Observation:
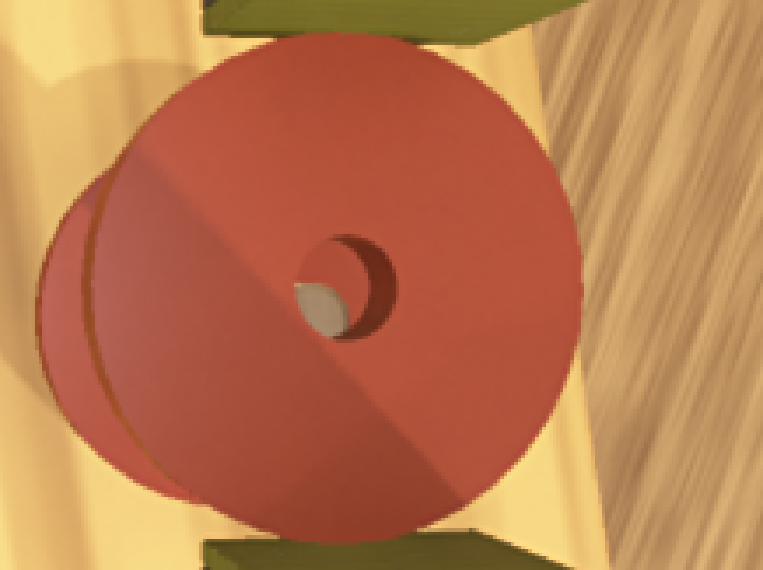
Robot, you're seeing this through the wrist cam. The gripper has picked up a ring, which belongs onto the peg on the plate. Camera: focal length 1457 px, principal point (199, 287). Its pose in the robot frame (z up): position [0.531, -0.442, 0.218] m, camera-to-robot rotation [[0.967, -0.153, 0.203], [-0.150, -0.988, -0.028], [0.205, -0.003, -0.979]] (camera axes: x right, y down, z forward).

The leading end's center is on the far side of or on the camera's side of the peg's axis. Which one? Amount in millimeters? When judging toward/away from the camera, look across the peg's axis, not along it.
Camera's side, 0.2 mm
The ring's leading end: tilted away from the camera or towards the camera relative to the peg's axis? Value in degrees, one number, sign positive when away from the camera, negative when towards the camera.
0
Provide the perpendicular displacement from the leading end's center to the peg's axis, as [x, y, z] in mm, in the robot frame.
[-0.3, -2.6, 0.0]
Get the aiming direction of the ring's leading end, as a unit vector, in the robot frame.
[0.00, 0.00, -1.00]
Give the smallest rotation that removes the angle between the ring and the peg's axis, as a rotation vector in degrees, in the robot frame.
[0, 0, 0]
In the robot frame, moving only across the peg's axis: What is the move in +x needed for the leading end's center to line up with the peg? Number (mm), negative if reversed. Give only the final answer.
-0.3
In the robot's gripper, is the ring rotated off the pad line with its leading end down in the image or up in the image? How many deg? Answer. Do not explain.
0°
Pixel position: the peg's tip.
(314, 322)
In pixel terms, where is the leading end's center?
(321, 288)
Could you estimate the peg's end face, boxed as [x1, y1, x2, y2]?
[284, 290, 344, 353]
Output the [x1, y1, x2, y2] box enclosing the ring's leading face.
[80, 46, 545, 529]
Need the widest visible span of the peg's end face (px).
62 px
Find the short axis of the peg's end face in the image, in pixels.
60 px
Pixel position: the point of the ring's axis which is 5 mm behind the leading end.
(341, 287)
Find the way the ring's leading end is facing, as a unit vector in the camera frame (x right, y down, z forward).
[-0.21, 0.00, 0.98]
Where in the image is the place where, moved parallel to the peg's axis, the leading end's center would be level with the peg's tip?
(313, 288)
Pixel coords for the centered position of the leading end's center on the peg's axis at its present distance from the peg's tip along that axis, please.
(322, 322)
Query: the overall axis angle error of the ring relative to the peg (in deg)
0°
